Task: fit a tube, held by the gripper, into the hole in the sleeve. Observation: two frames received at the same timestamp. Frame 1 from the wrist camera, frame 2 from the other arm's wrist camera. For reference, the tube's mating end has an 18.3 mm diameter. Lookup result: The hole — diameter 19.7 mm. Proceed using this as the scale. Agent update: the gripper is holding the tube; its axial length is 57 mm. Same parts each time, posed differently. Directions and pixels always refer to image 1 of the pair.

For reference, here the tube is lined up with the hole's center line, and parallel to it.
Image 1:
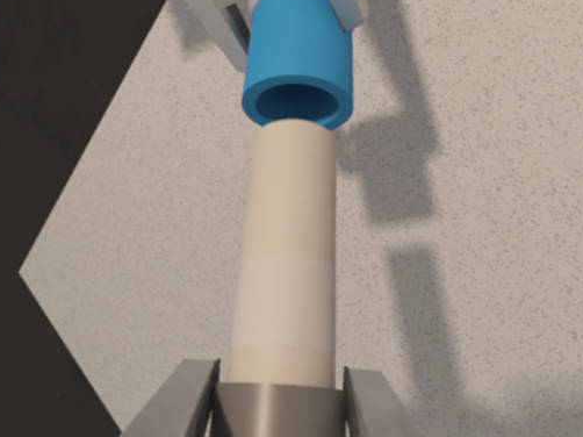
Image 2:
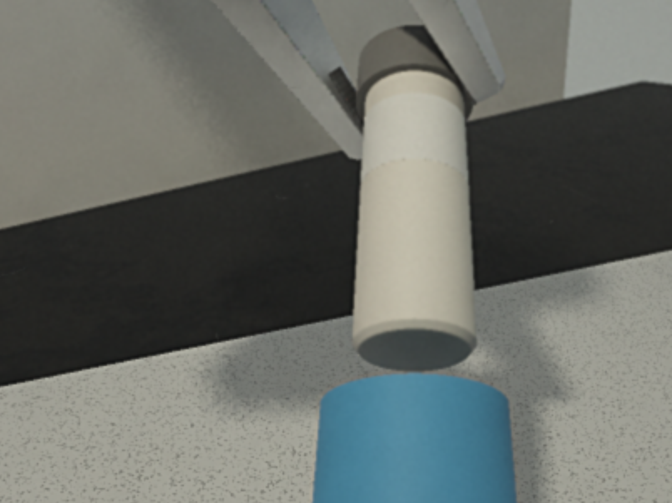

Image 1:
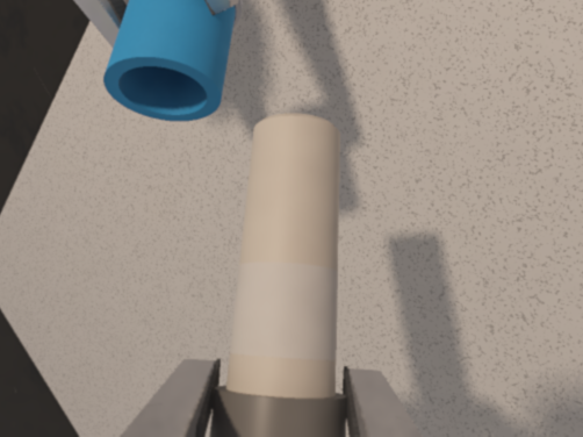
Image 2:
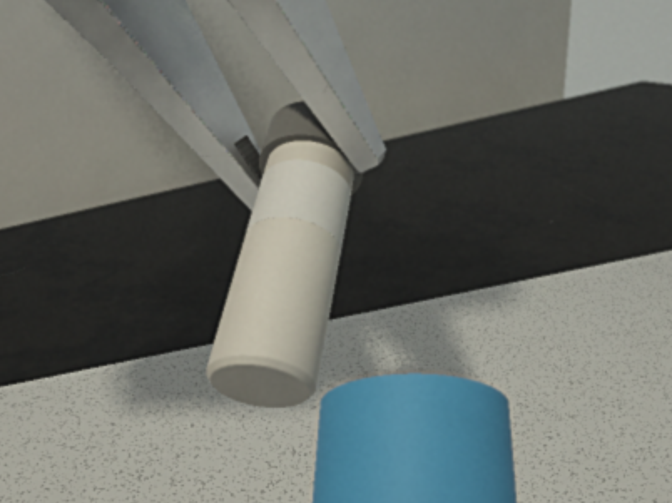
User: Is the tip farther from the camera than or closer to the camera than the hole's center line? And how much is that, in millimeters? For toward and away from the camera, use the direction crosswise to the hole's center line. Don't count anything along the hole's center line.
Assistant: Closer, 6.9 mm
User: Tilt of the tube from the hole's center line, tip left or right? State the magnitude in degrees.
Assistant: Left, 0.9°
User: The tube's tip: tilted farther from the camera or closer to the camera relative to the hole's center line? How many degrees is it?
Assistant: Closer, 6.8°
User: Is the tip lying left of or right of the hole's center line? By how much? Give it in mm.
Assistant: Right, 29.9 mm
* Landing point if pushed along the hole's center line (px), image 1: (299, 95)
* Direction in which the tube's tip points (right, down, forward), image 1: [0.06, -0.89, 0.46]

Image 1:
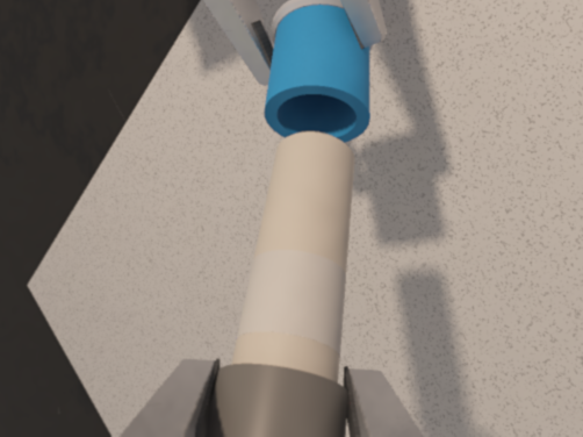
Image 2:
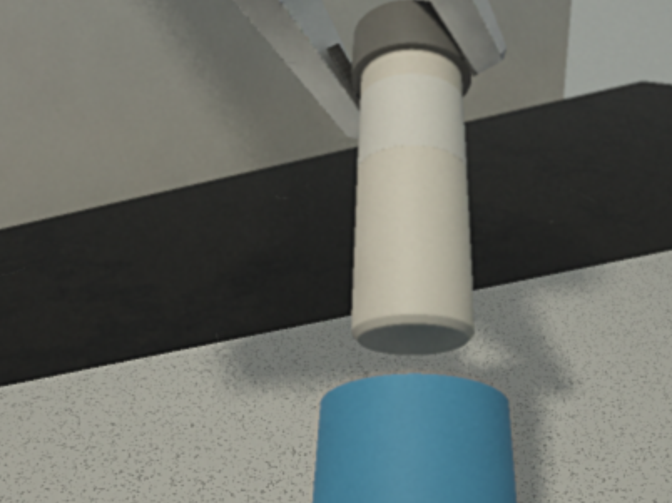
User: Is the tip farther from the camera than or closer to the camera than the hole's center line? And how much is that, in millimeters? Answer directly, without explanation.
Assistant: Farther, 0.2 mm
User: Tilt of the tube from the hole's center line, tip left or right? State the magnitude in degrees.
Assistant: Right, 3.3°
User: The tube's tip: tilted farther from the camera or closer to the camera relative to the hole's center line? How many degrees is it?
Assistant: Farther, 5.3°
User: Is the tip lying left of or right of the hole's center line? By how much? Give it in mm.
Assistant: Right, 0.4 mm
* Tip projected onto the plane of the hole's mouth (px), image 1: (318, 118)
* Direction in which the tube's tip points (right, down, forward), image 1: [0.14, -0.72, 0.68]
